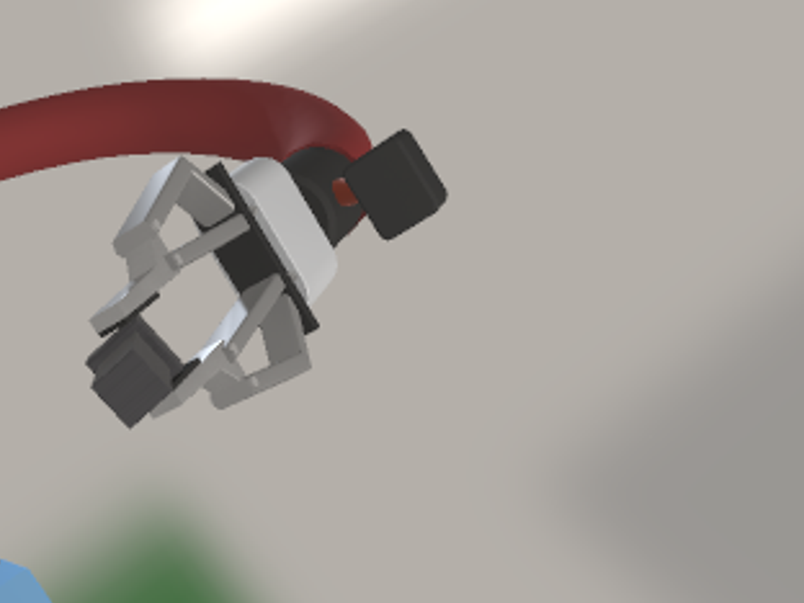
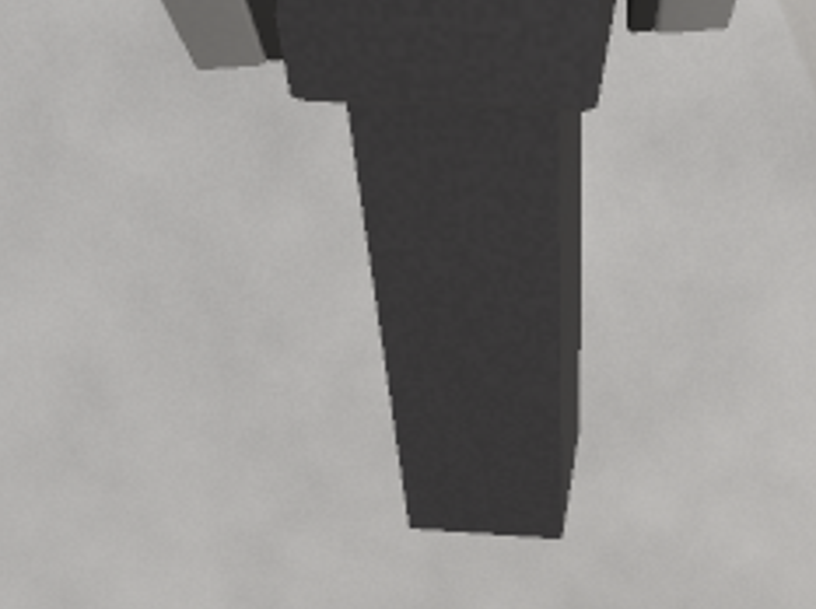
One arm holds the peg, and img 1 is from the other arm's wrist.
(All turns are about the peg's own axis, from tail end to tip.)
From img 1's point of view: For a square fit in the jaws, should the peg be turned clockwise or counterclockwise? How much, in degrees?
clockwise, 10°
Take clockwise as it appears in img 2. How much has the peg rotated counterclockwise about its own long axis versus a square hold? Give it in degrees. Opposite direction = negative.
-10
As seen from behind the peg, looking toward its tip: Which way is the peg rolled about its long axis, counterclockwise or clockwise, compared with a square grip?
clockwise
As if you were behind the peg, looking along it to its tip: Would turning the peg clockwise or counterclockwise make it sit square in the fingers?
counterclockwise
